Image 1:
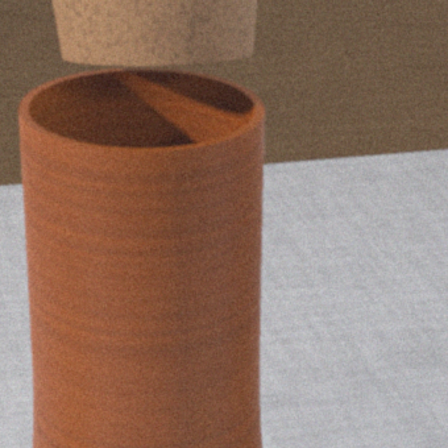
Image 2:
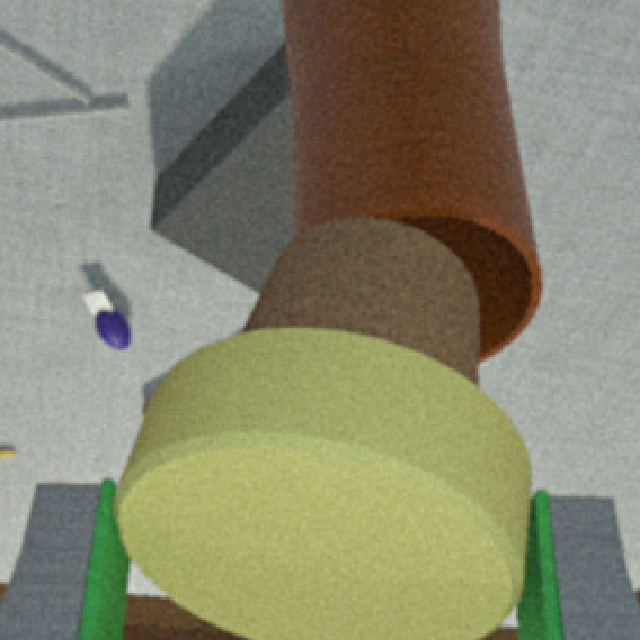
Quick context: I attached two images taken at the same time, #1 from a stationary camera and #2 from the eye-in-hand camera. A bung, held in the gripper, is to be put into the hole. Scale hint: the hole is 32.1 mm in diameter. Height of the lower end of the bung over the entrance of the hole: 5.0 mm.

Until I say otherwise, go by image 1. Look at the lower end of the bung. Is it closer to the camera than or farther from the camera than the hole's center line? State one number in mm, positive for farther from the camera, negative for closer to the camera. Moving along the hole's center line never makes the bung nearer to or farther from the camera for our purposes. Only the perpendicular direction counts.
8.4
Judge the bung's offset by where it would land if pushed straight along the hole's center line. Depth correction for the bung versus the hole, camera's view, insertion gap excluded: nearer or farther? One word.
nearer
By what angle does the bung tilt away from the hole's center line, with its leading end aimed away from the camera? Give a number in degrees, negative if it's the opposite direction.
-12
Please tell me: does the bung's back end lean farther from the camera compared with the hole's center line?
yes
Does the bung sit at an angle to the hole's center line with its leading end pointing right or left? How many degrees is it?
2 degrees right
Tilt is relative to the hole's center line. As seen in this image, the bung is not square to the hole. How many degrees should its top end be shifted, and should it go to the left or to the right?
2 degrees, to the right
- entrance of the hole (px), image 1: (142, 107)
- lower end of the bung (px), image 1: (158, 54)
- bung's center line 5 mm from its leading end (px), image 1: (156, 20)
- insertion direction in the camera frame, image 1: [-0.05, 0.89, 0.46]
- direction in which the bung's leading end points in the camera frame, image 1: [0.01, 0.96, 0.27]
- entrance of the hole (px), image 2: (416, 303)
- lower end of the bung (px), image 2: (372, 302)
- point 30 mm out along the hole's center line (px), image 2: (432, 486)
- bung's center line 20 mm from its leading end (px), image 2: (345, 418)
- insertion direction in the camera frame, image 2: [-0.01, -0.86, 0.51]
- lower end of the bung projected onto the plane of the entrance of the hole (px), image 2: (371, 274)
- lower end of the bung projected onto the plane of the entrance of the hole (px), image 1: (158, 87)
